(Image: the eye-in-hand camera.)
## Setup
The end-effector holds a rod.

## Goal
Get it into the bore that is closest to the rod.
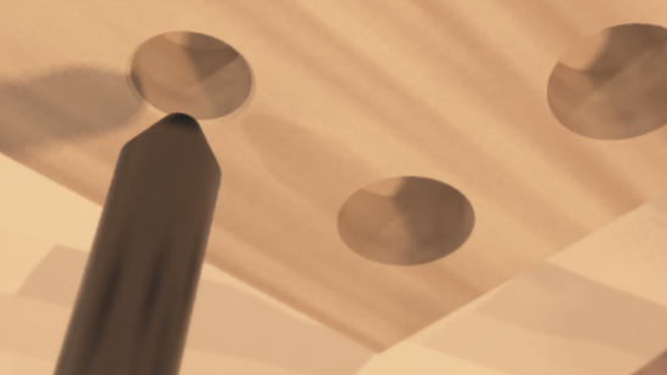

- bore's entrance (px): [191, 80]
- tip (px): [181, 126]
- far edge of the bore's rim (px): [186, 122]
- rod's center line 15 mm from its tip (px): [149, 249]
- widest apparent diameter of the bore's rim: 122 px
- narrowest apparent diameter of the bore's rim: 87 px
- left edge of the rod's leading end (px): [162, 122]
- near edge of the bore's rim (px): [197, 35]
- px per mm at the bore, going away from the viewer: 7.5
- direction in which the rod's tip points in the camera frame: [0.00, -0.79, 0.62]
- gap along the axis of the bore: 6.9 mm
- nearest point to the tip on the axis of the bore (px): [185, 130]
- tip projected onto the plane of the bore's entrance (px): [187, 76]
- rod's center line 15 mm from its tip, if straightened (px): [166, 249]
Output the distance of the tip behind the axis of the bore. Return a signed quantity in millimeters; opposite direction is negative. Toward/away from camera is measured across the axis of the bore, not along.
-0.4
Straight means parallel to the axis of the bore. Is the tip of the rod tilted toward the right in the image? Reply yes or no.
yes
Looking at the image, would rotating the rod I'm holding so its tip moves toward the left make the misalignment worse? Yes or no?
No
